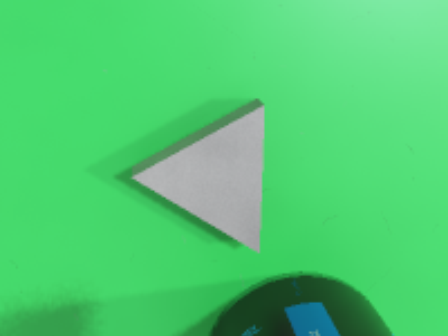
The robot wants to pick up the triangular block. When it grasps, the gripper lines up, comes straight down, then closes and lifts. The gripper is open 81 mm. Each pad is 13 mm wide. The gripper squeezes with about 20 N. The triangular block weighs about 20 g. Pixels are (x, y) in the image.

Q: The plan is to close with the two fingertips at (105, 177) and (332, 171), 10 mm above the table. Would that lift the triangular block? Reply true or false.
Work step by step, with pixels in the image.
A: Way in: clear.
The fingers overlap it by 9 mm from their tips.
Width at the pads: 45 mm
Once gripped, the pads press on it head-on.
Weight: about 20 g
Center of mass: (216, 173), 7 mm horizontally from the middle of where it's gripped
The pads can hold that.
Answer: true
